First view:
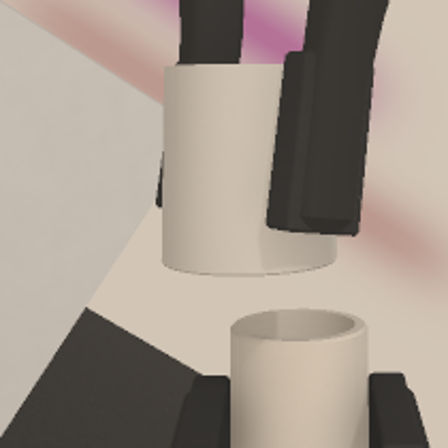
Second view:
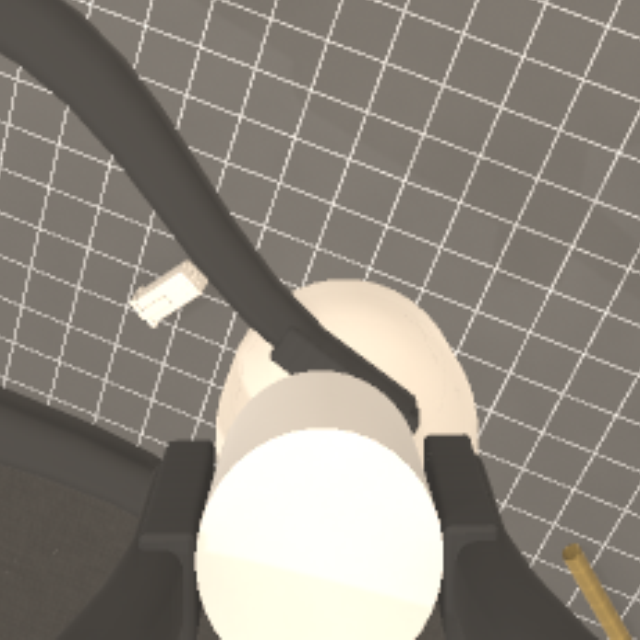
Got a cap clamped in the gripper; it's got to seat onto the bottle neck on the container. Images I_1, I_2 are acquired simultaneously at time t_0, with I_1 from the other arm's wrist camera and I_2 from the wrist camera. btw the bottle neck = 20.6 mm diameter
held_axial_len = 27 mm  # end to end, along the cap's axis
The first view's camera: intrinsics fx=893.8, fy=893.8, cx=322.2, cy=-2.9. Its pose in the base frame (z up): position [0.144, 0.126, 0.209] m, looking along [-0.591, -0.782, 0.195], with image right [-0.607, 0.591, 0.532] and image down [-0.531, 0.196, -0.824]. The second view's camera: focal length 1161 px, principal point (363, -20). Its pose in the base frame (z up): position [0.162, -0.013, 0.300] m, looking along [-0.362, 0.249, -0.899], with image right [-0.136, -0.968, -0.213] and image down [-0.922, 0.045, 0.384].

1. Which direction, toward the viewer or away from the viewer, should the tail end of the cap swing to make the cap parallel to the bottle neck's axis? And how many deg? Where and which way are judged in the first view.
0°
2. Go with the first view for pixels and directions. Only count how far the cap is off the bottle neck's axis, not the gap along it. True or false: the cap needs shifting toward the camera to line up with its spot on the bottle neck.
False
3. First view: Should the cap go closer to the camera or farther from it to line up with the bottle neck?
Farther
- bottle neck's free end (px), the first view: (299, 323)
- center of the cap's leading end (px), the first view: (249, 260)
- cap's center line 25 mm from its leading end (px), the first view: (250, 79)
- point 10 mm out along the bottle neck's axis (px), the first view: (298, 255)
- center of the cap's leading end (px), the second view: (319, 473)
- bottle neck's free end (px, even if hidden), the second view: (357, 542)
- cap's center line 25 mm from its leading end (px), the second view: (320, 549)
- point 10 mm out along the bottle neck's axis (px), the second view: (360, 572)
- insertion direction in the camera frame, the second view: [-0.04, 0.12, 0.99]
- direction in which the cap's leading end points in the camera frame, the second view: [-0.04, 0.12, 0.99]
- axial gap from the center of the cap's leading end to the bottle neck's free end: 11 mm
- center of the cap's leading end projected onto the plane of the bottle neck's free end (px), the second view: (319, 447)
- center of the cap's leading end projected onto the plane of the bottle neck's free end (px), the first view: (249, 344)
